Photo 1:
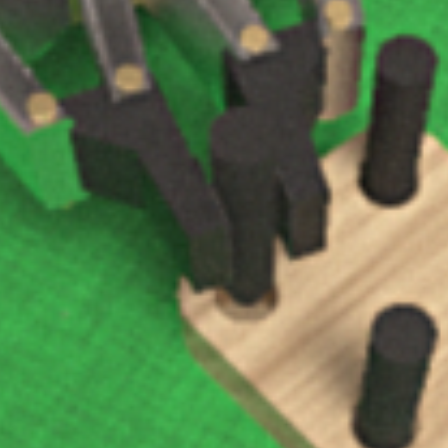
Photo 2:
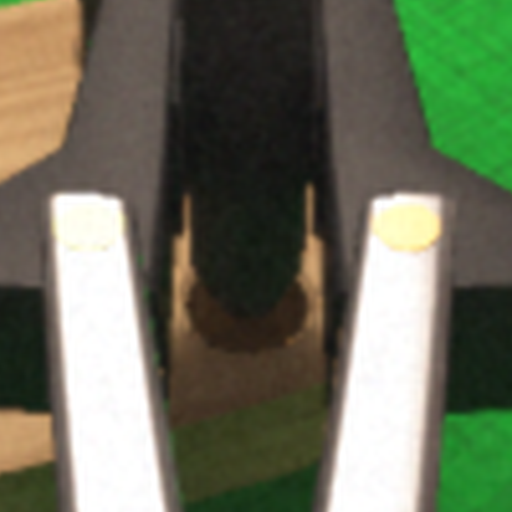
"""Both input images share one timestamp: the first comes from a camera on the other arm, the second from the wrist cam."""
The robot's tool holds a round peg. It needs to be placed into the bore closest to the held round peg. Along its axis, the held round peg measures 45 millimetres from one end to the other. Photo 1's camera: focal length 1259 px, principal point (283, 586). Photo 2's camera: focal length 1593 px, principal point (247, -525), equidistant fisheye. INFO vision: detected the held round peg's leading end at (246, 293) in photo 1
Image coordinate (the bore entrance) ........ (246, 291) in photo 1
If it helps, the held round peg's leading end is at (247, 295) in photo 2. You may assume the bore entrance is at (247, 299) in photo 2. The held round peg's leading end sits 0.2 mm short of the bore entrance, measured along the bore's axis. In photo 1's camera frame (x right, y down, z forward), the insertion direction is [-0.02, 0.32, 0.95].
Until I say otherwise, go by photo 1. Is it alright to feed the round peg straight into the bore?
Yes. It's lined up and straight, so push it straight in.
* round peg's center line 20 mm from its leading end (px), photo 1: (245, 231)
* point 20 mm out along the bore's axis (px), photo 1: (244, 229)
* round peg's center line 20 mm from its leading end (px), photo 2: (247, 160)
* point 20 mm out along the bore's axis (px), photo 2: (247, 165)
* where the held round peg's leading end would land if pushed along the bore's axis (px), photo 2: (247, 295)
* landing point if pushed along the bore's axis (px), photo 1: (246, 294)
